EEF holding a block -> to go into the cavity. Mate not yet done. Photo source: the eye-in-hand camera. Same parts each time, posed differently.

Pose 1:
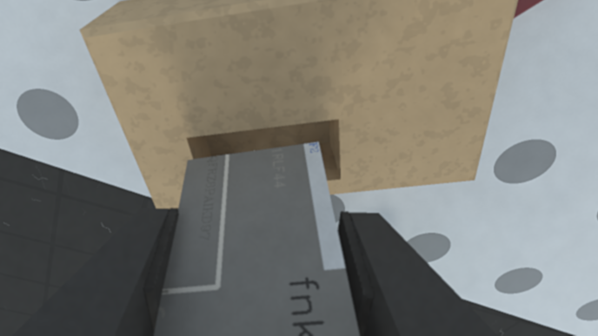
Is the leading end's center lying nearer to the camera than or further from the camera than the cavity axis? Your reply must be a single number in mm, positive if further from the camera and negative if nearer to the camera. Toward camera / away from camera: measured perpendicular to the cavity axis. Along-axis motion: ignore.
0
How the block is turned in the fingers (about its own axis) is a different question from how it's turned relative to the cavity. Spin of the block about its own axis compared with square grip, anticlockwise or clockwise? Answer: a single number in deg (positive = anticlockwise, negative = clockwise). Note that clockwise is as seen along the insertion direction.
11
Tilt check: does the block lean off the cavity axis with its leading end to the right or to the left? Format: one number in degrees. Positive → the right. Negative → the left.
-1
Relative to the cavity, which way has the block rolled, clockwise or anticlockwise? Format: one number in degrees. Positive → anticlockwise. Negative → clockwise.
2
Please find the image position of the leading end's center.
(256, 168)
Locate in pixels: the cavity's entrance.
(266, 159)
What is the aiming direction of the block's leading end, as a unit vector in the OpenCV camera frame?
[0.01, -0.65, 0.76]
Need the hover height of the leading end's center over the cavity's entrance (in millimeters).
3

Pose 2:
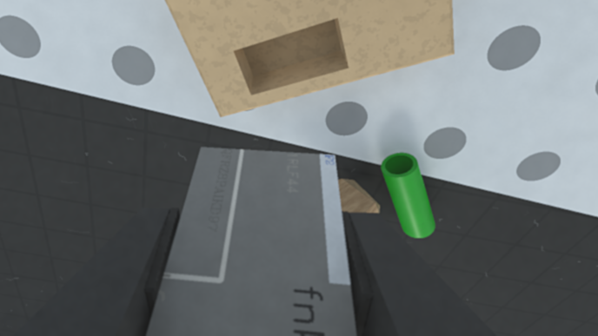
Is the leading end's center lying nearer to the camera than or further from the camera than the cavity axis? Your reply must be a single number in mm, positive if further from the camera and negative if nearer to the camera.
6
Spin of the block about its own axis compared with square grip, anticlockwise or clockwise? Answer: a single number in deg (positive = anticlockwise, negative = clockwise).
0
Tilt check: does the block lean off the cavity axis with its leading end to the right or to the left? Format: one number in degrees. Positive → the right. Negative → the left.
3
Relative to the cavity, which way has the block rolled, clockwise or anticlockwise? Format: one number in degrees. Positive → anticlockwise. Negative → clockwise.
-19
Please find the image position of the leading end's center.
(266, 168)
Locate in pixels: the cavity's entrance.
(291, 59)
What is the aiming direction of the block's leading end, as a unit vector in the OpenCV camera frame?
[0.10, -0.65, 0.76]
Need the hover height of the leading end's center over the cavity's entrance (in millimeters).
47

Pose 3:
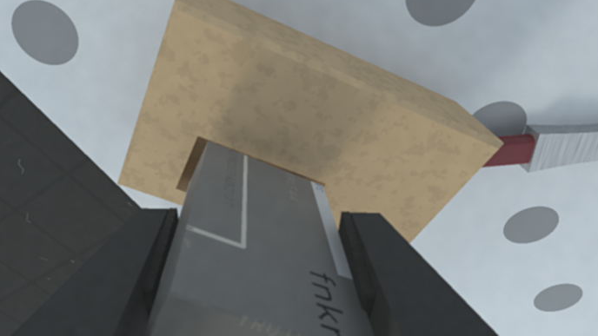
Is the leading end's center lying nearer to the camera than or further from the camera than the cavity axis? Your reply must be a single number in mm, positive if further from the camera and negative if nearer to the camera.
-5
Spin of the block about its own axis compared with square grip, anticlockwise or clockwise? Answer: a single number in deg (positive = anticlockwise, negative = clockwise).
-24
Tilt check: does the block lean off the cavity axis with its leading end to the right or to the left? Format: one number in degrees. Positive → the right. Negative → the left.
-2
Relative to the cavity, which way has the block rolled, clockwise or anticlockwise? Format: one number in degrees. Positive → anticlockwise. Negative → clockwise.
-1
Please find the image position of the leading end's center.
(255, 183)
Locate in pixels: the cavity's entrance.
(249, 186)
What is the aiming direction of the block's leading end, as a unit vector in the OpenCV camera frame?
[0.00, -0.38, 0.92]
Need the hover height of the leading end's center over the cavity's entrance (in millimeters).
5

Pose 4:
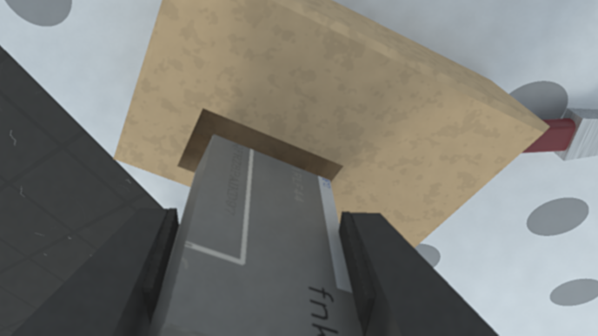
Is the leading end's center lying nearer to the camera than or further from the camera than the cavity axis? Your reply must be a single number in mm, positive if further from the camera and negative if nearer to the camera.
2
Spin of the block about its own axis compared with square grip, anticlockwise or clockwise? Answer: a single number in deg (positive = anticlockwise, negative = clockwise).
-25
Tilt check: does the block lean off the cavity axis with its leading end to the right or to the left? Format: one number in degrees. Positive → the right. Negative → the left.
0
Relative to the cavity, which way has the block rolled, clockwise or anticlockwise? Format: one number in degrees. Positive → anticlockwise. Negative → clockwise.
0
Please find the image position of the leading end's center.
(261, 175)
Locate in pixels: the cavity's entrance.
(258, 166)
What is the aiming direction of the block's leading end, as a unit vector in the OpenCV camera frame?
[0.06, -0.52, 0.85]
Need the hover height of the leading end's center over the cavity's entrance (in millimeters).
1

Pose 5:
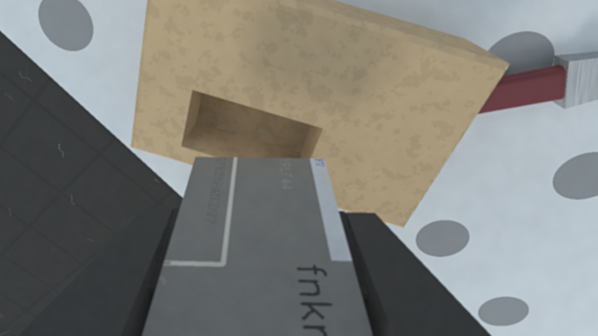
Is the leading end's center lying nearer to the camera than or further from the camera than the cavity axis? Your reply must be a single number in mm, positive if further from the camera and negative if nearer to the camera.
3
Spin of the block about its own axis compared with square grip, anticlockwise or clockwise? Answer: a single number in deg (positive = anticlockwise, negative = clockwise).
0
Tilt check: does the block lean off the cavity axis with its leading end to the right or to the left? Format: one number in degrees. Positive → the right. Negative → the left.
-6
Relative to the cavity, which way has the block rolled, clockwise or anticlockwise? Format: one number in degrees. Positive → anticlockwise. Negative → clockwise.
15
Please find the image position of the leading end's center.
(259, 178)
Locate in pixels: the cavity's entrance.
(248, 137)
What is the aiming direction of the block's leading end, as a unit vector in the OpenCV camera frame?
[0.03, -0.47, 0.88]
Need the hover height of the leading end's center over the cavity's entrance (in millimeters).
13

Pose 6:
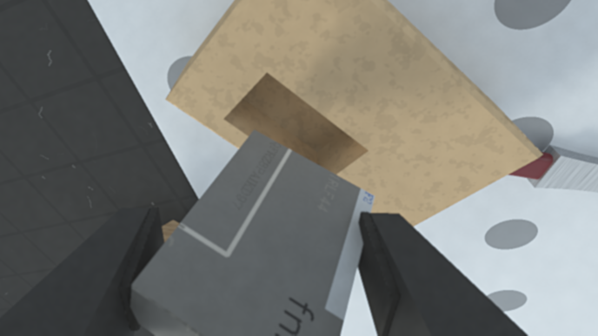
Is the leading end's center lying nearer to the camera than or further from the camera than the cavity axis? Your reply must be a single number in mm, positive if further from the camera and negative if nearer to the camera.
2
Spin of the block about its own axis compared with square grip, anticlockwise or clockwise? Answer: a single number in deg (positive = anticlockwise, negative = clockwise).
-17
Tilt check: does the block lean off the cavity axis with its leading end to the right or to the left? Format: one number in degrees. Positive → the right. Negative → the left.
20
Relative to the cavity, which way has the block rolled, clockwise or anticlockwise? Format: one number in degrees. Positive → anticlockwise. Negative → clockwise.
21
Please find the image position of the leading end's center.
(302, 177)
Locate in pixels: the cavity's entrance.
(296, 134)
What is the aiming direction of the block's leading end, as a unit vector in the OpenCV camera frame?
[0.44, -0.52, 0.74]
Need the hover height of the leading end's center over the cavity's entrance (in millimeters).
14

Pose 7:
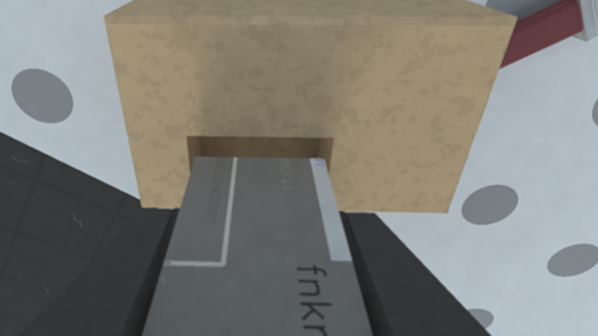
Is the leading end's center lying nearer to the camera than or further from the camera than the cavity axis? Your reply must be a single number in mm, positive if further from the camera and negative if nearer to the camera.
0
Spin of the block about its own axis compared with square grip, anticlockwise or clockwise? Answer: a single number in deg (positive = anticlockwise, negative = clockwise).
0
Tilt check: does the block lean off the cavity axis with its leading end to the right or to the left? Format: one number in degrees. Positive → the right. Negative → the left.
0
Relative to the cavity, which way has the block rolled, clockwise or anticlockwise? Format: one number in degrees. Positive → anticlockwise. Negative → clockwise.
0
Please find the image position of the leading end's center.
(259, 178)
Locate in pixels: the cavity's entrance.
(259, 167)
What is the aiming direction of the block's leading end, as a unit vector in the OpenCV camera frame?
[0.03, -0.47, 0.88]
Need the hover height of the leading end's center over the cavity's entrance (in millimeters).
4

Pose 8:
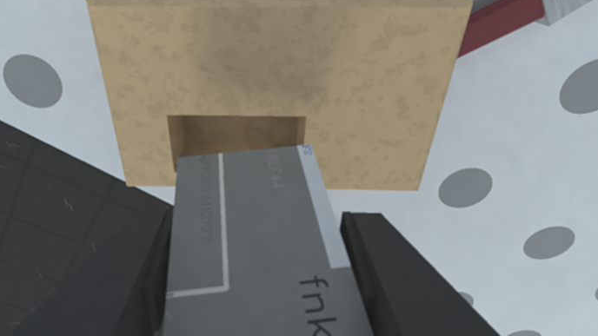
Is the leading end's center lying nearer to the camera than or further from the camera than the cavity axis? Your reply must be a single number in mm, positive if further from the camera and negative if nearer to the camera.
-1
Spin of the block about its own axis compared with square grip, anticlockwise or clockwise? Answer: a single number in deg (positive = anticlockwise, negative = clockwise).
2
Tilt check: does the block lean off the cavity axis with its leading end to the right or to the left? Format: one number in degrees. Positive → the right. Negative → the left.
-8
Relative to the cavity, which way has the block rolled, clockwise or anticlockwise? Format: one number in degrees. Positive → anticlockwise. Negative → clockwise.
3
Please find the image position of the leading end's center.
(246, 168)
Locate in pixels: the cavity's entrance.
(236, 145)
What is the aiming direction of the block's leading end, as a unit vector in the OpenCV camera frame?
[-0.10, -0.65, 0.75]
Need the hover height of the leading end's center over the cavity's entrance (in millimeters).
11
